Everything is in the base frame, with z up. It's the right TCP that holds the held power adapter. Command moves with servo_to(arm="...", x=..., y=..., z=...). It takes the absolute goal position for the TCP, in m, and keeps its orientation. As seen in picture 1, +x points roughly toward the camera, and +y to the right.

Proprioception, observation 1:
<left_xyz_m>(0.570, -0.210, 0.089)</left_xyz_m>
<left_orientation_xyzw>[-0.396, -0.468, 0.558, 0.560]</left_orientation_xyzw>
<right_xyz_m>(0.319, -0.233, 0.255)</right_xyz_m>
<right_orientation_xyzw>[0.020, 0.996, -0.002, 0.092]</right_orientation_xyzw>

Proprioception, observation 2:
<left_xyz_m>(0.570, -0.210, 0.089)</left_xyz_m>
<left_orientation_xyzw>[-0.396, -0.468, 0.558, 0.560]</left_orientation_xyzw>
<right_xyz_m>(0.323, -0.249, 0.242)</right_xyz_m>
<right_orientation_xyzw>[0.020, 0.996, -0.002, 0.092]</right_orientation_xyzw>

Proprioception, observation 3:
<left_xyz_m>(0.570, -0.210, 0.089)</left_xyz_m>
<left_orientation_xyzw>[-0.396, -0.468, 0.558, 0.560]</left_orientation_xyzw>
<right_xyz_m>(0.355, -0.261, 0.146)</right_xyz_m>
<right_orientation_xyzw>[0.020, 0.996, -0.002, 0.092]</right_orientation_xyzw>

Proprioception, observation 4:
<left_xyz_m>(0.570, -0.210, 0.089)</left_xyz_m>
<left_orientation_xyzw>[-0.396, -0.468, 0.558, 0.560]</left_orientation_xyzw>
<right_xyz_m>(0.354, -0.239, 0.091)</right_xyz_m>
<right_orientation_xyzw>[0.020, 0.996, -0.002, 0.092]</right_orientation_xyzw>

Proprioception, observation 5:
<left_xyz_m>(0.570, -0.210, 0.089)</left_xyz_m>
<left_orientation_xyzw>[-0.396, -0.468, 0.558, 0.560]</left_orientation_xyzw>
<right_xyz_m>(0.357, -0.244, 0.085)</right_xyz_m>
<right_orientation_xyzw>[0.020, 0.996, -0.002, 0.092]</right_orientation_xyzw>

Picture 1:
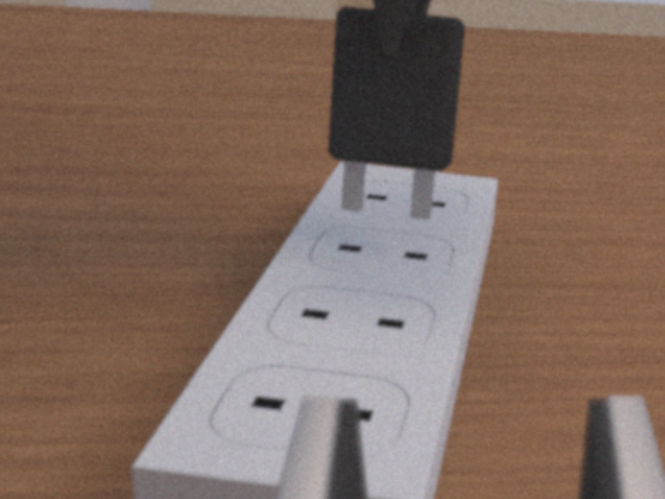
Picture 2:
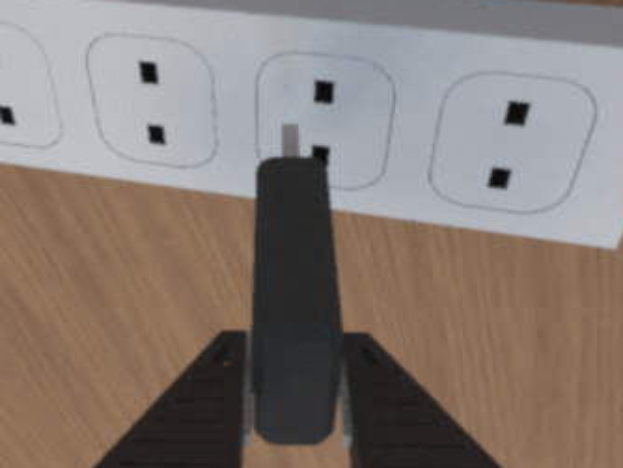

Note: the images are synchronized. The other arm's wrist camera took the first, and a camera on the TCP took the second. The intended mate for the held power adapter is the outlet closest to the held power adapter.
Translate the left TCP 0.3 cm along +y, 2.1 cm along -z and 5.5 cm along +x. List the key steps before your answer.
Now at (0.570, -0.210, 0.089)
Move by (0.055, 0.003, -0.021)
x: 0.570 + 0.055 = 0.625
y: -0.210 + 0.003 = -0.207
z: 0.089 - 0.021 = 0.068
Final answer: servo_to(arm="left", x=0.625, y=-0.207, z=0.068)

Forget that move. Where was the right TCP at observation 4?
(0.354, -0.239, 0.091)

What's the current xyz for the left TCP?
(0.570, -0.210, 0.089)

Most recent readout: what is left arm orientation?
[-0.396, -0.468, 0.558, 0.560]
